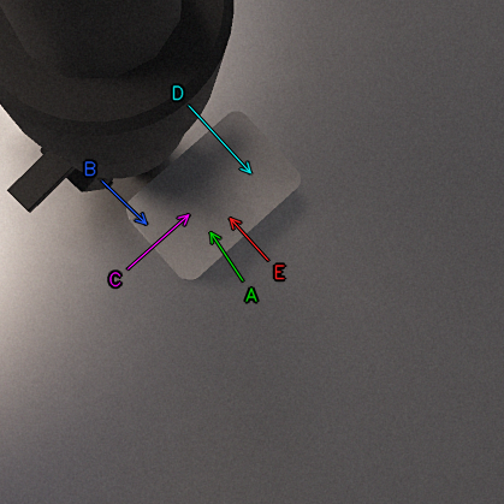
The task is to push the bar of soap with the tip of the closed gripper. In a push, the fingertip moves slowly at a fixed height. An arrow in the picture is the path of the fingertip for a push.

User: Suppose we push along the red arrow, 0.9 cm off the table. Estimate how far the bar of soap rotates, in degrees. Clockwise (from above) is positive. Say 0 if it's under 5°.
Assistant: 0
